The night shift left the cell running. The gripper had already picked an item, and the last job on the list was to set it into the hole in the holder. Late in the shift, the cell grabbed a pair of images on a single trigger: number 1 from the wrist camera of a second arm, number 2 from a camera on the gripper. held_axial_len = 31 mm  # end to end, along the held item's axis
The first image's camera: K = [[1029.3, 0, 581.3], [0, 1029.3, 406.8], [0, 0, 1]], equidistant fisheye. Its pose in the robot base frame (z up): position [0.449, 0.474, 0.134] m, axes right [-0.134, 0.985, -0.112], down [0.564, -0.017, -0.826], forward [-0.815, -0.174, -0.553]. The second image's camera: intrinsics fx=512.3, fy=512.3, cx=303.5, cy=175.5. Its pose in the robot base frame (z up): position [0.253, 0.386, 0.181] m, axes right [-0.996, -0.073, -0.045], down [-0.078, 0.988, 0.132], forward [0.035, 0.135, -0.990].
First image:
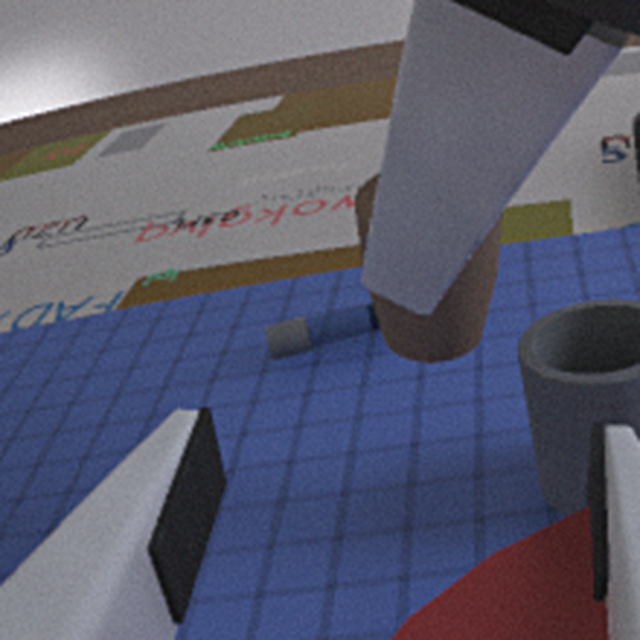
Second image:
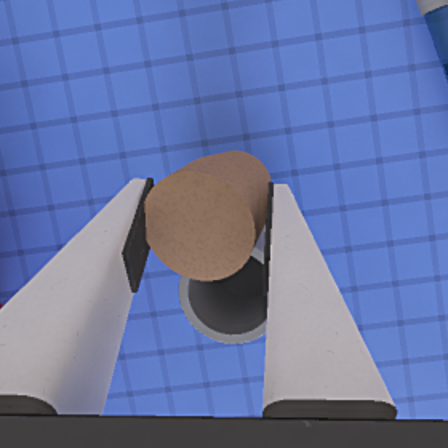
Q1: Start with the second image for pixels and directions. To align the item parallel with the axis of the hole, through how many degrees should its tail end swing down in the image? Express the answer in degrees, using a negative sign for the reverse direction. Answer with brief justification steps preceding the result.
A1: Leading end at (238, 184)
30 mm back along its center line: (199, 225)
If it were straight, that would be at (215, 203)
The difference has a component of 23.3 px down in the image
At about 4.23 px/mm, that's 23.3 / 4.23 = 5.5 mm
Its tail end leans asin(5.5 / 30) = 11° that way, so its leading end points up in the image
=> -11

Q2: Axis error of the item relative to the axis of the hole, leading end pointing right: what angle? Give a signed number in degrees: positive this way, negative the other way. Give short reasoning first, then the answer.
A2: Leading end at (238, 184)
30 mm back along its center line: (199, 225)
If it were straight, that would be at (215, 203)
The difference has a component of 17.4 px left
At about 4.27 px/mm, that's 17.4 / 4.27 = 4.1 mm
Its tail end leans asin(4.1 / 30) = 8° that way, so its leading end points right
=> 8

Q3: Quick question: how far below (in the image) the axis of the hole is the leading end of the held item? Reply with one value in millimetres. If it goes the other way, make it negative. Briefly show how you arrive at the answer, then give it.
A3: Leading end at (238, 184), hole at (231, 293)
Gap along the axis ≈ 2.4 mm
Pushed straight in, it lands at (239, 182)
Its miss has a component of 110.3 px up in the image
Scale that way ≈ 3.28 px/mm
Offset = 110.3 / 3.28 = 33.6 mm
=> -33.6
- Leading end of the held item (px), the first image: (433, 331)
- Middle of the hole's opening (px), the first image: (599, 337)
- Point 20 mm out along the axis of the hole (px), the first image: (588, 245)
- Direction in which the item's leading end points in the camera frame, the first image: [-0.06, 0.74, 0.67]
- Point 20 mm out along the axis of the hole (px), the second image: (217, 320)
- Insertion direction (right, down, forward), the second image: [0.05, -0.13, 0.99]
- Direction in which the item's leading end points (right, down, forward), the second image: [0.18, -0.31, 0.93]
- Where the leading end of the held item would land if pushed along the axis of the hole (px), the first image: (435, 341)

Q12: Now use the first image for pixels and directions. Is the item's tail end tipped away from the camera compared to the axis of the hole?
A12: No

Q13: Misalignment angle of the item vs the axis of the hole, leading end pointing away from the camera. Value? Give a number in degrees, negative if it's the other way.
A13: 10
